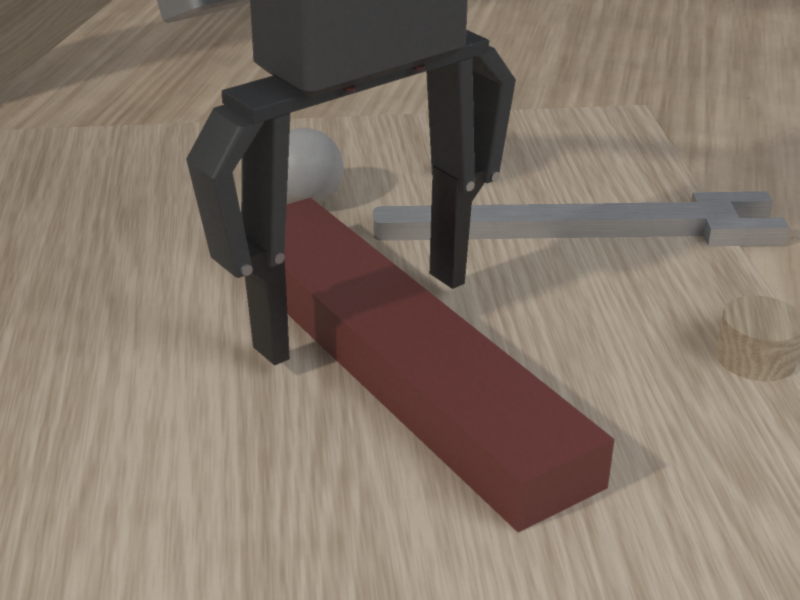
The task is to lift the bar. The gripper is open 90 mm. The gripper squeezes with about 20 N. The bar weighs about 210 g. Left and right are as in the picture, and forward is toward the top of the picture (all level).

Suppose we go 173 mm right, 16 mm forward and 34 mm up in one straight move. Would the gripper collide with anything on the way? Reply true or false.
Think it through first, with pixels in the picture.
Path of the gripper's tip: [363, 314] to [753, 234]
Height above the table: 9 mm to 43 mm
After 27 mm, a finger hits the bar at [350, 326].
Answer: true
